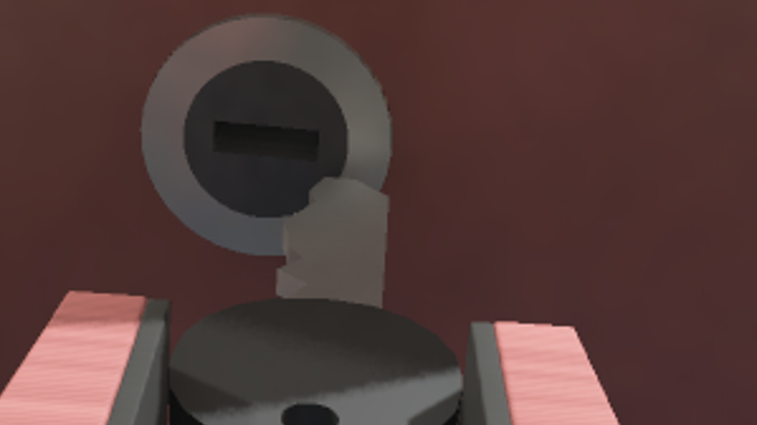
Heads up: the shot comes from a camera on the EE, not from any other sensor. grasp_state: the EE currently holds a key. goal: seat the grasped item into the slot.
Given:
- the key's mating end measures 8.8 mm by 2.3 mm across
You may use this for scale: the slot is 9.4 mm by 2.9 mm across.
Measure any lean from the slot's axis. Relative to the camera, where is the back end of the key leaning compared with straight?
Away from the camera
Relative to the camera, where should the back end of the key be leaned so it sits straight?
Toward the camera
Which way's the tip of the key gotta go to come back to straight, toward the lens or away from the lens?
Away
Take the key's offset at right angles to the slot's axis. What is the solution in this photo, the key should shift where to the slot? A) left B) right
A
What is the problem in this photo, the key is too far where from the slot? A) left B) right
B
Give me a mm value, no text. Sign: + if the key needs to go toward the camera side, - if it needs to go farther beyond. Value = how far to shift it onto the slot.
2.4
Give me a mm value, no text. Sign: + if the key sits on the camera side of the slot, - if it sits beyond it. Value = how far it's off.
-2.4
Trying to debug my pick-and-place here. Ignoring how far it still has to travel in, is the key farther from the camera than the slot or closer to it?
Farther
